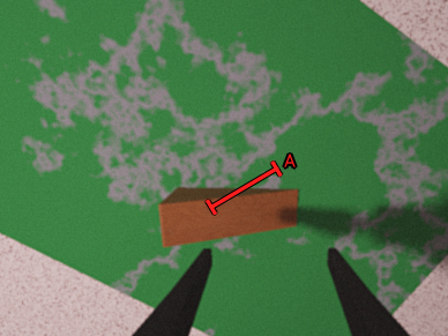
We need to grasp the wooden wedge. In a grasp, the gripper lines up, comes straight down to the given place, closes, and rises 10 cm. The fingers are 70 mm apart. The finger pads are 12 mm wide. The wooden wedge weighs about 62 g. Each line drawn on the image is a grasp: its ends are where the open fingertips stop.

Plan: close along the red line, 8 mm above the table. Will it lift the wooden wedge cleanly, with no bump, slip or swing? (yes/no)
no
